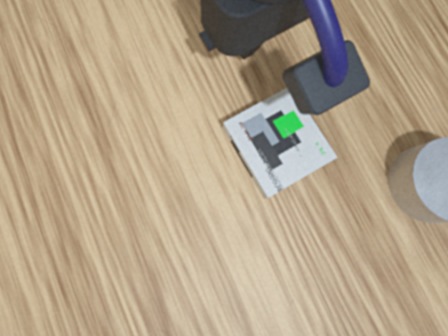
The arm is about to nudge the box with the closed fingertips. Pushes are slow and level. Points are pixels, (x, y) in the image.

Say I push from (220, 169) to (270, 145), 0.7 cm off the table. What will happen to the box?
It slides along with almost no turn.
